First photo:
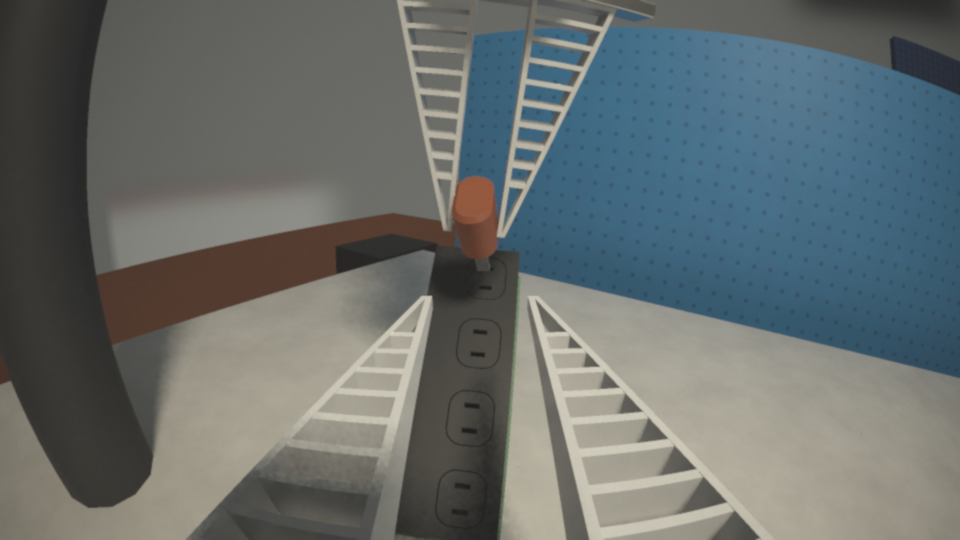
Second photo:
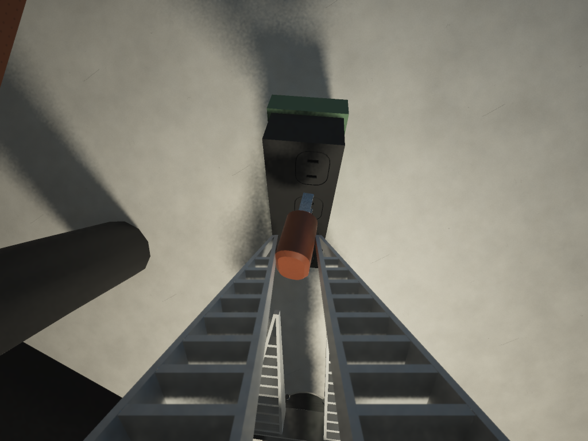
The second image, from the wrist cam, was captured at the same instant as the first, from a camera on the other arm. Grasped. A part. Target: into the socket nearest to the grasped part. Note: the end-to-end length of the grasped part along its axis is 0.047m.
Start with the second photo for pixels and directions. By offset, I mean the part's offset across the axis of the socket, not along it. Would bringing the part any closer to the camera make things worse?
No
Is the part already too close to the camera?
No
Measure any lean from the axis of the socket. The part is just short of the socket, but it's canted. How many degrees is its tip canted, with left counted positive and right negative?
-6.3°
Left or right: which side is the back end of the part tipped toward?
Left
